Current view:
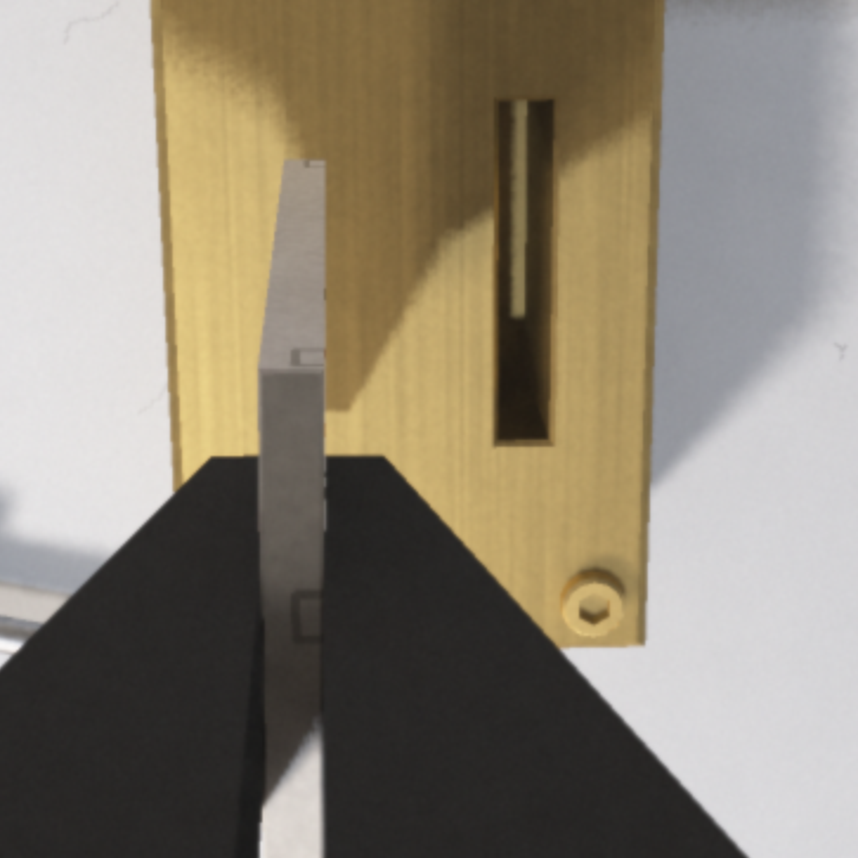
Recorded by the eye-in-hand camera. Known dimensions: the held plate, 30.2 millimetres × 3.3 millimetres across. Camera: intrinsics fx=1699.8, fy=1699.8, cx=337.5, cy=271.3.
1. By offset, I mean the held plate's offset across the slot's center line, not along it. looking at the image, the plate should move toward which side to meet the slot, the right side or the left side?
the right side
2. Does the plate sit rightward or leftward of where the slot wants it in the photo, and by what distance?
Leftward, 19.6 mm
